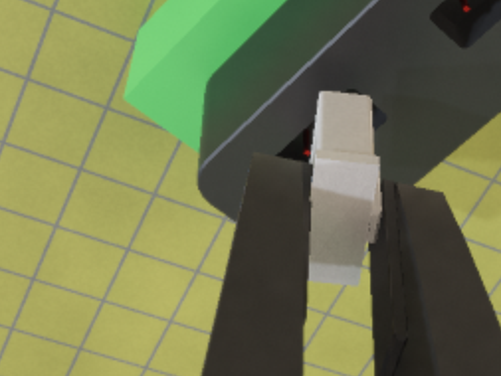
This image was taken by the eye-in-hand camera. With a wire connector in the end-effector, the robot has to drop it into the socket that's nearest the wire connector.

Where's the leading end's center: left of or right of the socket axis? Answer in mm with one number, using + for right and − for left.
1
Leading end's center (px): (337, 144)

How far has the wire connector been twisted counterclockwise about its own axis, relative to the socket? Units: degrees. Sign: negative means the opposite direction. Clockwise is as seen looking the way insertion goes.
37

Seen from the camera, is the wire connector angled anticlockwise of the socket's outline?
Yes

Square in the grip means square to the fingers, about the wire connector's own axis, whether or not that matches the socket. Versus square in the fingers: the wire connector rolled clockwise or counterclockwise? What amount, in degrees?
Counterclockwise, 7°
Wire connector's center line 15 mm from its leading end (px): (337, 207)
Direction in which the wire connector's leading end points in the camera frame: [0.00, -0.50, 0.87]
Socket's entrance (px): (329, 139)

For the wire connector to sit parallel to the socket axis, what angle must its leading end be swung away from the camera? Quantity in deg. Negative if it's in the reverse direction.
-3

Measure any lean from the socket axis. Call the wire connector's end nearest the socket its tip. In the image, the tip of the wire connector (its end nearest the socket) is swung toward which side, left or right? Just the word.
right

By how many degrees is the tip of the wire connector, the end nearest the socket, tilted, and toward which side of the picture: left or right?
3° to the right
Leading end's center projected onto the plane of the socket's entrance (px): (335, 122)
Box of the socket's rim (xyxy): [269, 85, 390, 190]

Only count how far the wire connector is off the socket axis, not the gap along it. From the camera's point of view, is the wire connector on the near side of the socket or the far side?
The near side.

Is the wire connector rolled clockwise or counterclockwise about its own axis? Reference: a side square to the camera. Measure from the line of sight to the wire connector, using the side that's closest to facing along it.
Clockwise
